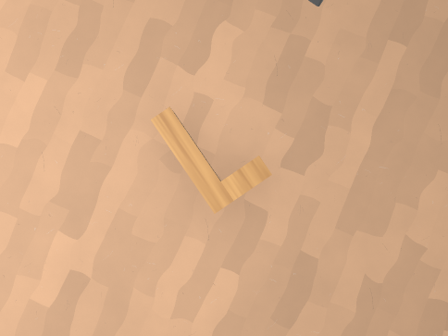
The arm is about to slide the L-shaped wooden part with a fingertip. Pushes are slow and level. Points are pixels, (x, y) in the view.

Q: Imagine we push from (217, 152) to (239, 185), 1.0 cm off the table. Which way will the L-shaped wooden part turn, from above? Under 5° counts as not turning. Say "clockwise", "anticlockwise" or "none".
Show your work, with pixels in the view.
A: In the view, it goes mostly down.
The center of mass is at (208, 166).
The push's line passes right of the center of mass.
Pushing down, right of the center of mass, turns it clockwise.
Answer: clockwise
